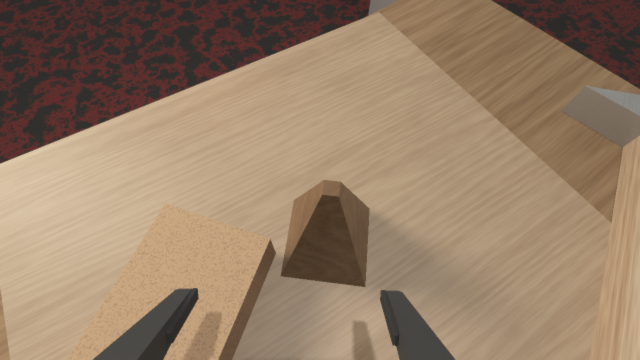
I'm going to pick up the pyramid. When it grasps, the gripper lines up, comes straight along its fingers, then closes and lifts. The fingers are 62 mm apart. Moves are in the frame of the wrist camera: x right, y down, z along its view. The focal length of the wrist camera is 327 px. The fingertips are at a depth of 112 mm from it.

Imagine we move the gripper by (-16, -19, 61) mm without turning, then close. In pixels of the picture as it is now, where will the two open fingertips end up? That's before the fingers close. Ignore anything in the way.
(210, 216) and (328, 217)

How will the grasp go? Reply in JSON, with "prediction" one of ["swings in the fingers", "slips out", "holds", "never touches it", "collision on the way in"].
{"prediction": "collision on the way in"}

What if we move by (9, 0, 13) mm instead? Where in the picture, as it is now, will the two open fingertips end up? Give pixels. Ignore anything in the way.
(235, 280) and (397, 282)

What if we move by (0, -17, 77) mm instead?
(248, 217) and (355, 218)
